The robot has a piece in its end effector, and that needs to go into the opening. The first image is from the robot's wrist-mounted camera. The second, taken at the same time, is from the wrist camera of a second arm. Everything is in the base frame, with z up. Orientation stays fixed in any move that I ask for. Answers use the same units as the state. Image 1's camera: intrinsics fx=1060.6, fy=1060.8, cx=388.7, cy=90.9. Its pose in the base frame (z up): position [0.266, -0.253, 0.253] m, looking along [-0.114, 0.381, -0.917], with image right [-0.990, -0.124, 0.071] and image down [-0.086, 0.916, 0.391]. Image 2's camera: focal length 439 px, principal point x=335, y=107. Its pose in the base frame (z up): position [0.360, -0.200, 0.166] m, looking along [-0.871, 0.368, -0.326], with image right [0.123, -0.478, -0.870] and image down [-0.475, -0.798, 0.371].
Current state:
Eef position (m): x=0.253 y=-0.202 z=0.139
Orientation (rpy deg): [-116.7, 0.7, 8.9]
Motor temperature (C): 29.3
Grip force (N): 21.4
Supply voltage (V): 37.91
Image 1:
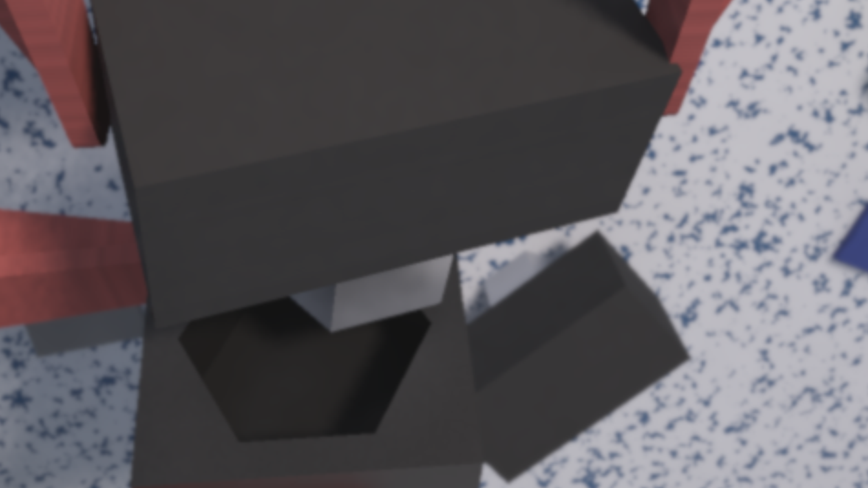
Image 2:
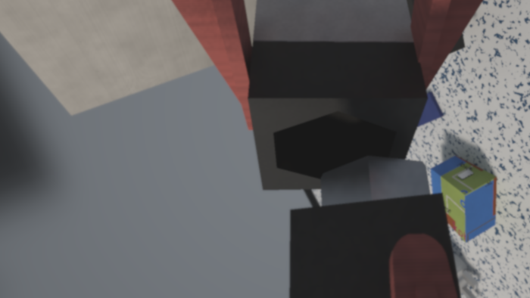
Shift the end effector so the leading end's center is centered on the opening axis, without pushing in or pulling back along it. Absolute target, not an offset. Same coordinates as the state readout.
x=0.259 y=-0.196 z=0.149
